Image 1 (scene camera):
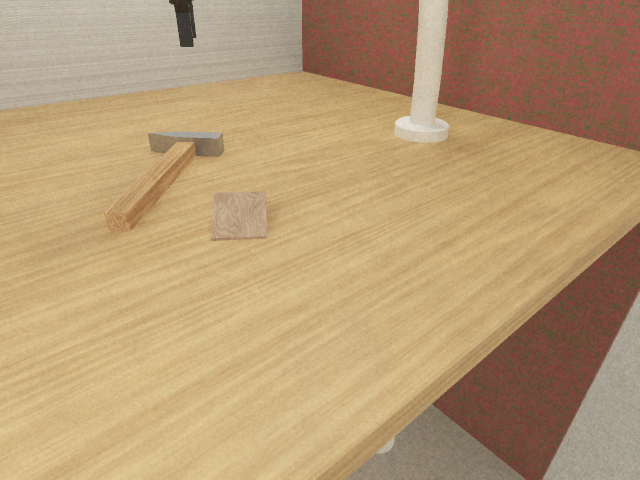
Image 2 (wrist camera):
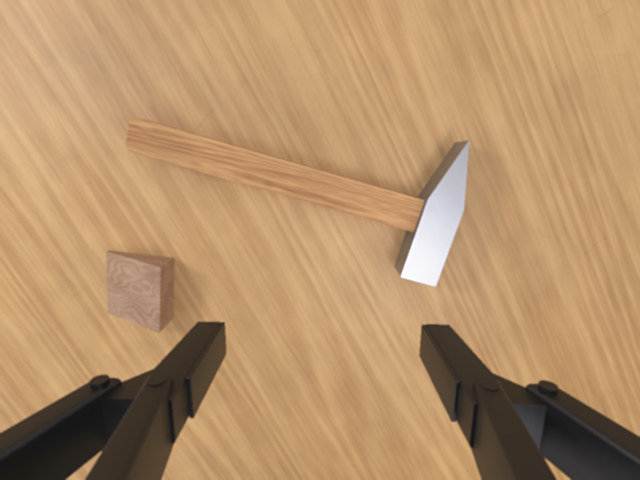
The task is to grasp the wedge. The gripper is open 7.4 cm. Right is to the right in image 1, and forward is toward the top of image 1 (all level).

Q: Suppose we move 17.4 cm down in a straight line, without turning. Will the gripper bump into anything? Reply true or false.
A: true
